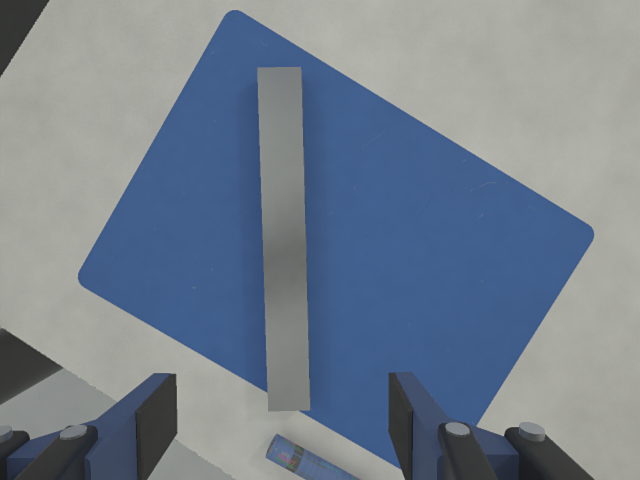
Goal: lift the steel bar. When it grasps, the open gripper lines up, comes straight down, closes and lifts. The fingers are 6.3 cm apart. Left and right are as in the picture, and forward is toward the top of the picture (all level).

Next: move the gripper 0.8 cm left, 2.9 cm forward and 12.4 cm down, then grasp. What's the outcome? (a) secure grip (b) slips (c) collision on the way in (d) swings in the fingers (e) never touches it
e

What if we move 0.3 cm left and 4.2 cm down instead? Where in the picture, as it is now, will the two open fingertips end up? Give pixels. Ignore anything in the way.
(209, 353) and (361, 352)

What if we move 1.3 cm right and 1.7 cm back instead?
(222, 457) and (430, 455)

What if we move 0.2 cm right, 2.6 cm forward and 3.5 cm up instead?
(121, 363) and (435, 361)

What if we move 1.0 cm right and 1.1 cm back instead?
(211, 437) and (420, 436)

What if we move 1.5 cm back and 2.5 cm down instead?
(203, 410) and (375, 409)
